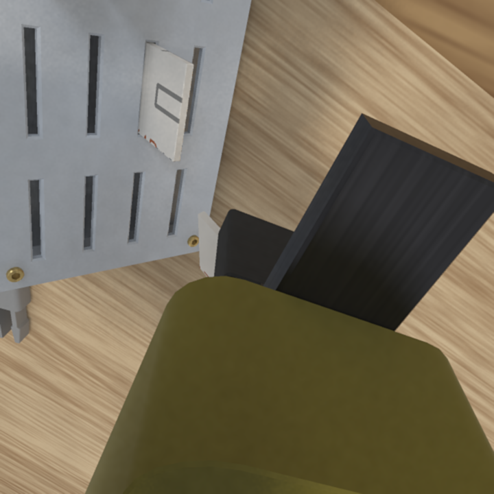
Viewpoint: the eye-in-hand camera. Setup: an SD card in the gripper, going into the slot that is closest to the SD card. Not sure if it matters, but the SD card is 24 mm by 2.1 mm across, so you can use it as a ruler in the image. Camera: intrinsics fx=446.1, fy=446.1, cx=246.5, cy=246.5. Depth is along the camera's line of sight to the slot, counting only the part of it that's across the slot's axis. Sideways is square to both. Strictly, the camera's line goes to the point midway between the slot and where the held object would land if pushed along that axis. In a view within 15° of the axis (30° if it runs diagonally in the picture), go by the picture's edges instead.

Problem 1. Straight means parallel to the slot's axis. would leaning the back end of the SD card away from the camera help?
no
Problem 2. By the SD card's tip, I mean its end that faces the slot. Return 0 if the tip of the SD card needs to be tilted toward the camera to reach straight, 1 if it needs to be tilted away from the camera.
1
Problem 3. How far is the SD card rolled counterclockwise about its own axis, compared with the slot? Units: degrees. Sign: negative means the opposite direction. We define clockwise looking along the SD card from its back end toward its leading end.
18
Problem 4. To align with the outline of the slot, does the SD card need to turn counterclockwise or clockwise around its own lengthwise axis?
Clockwise
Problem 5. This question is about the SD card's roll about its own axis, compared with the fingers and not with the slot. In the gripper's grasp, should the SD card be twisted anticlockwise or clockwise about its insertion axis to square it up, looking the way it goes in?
Clockwise
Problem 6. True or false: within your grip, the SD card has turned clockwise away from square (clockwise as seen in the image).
False
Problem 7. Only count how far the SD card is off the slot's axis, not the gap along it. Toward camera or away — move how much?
3 mm away from the camera.
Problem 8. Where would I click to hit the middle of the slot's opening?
(176, 204)
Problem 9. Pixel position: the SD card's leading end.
(201, 241)
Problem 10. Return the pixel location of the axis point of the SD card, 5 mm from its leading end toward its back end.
(211, 251)
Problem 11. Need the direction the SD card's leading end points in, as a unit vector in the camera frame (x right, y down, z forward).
[-0.59, -0.63, 0.50]
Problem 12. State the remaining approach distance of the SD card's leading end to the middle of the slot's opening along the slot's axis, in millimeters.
22 mm
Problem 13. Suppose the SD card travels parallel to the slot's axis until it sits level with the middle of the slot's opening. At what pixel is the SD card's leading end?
(165, 206)
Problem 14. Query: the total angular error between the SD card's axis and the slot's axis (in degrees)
9°
